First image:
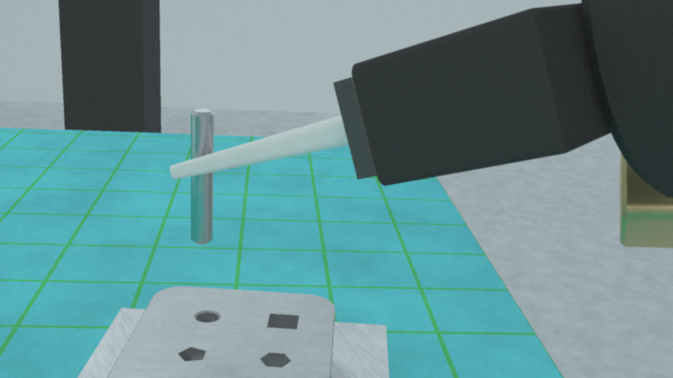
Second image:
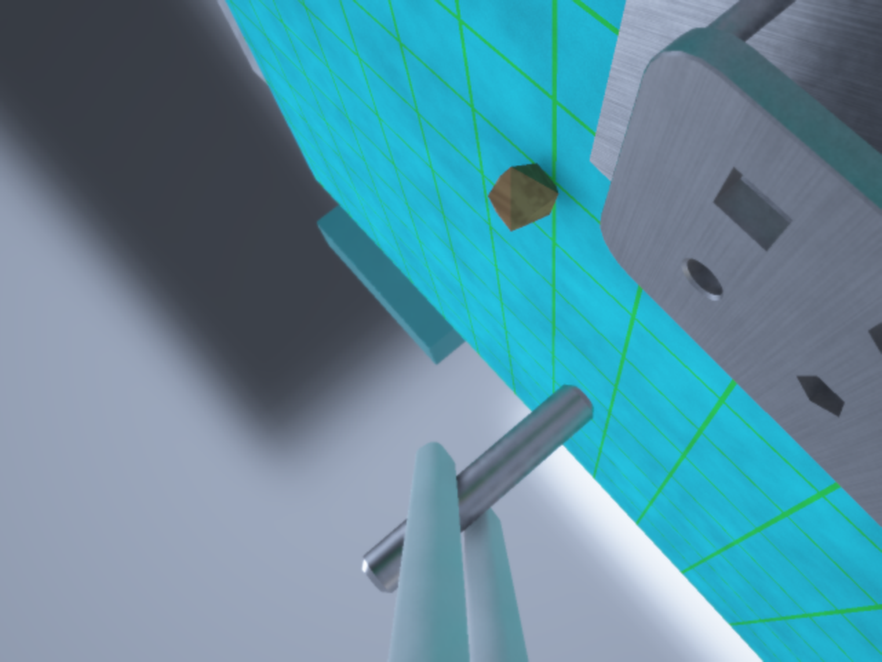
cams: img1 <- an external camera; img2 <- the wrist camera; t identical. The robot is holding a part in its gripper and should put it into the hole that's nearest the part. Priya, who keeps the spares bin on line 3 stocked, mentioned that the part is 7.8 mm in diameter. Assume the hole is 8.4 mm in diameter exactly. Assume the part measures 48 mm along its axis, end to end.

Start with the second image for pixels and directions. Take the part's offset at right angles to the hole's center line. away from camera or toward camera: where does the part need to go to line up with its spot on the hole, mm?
toward camera, 1.8 mm
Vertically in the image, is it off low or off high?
Low
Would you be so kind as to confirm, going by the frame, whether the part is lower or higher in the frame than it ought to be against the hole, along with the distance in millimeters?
Lower, 2.0 mm
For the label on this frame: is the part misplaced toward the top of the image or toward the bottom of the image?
Bottom
